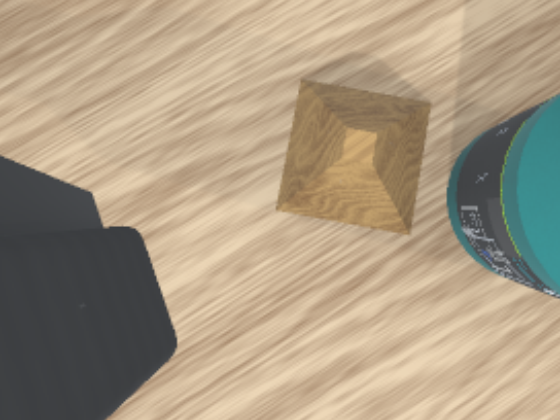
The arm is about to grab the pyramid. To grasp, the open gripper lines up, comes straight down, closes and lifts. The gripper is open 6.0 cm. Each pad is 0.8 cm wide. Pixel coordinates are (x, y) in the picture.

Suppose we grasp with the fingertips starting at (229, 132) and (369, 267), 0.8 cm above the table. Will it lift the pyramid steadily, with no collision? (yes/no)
no
